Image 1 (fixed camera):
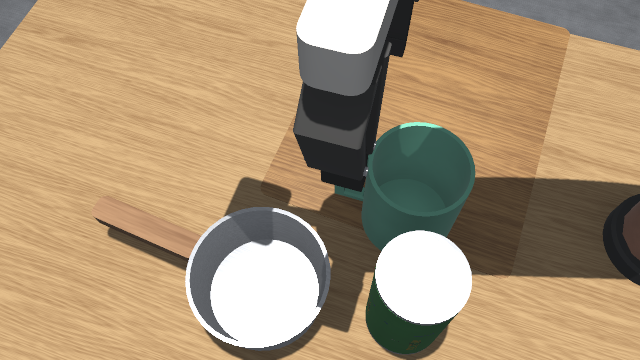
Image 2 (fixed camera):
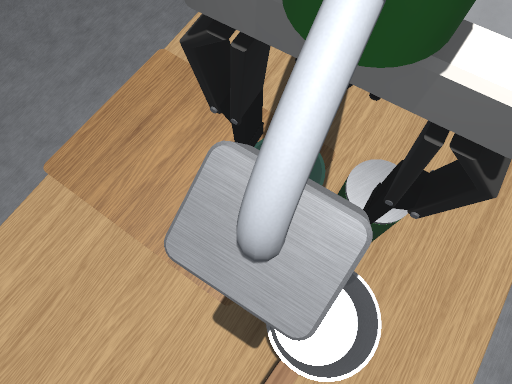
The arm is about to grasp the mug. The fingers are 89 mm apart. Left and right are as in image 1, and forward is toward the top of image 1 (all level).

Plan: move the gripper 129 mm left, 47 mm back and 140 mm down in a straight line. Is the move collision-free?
Yes
